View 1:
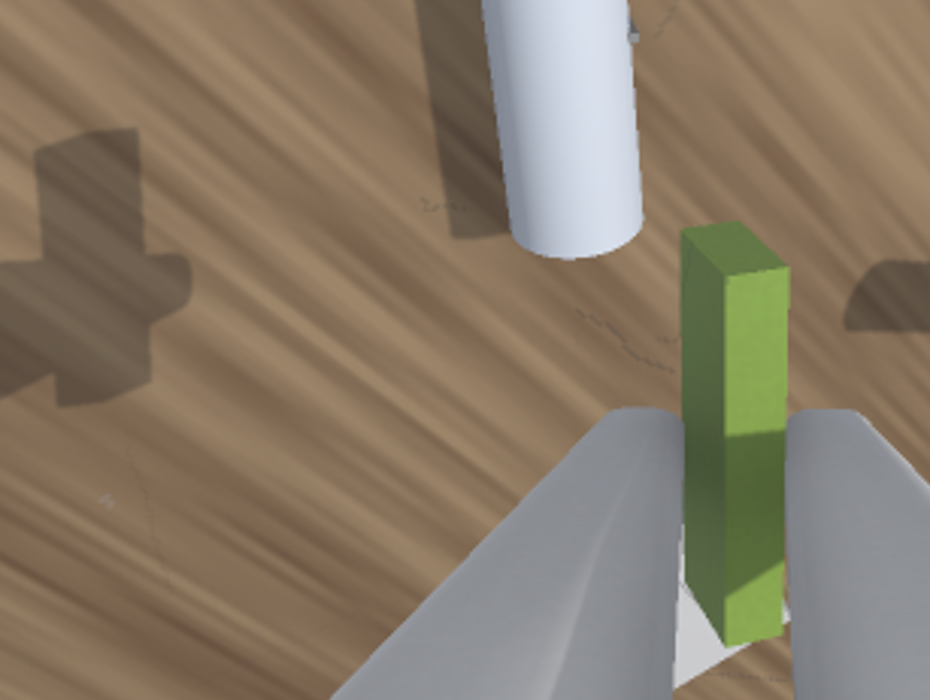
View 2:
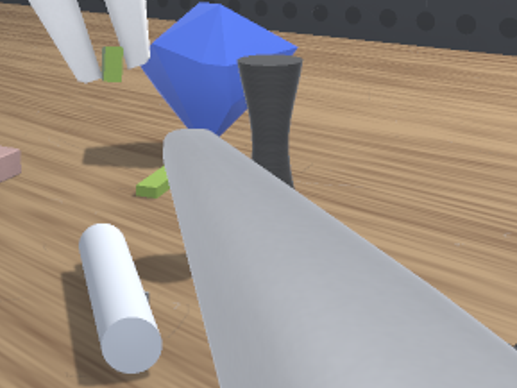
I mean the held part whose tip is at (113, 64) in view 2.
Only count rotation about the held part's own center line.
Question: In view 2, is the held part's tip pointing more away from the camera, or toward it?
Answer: toward
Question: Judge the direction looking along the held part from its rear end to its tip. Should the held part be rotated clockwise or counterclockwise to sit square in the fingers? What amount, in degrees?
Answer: clockwise, 21°
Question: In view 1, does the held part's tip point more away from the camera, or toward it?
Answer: away
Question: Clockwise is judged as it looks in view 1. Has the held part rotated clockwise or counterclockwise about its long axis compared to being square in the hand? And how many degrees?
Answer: counterclockwise, 21°
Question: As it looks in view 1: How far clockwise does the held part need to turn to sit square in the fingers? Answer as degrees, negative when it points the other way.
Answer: 21
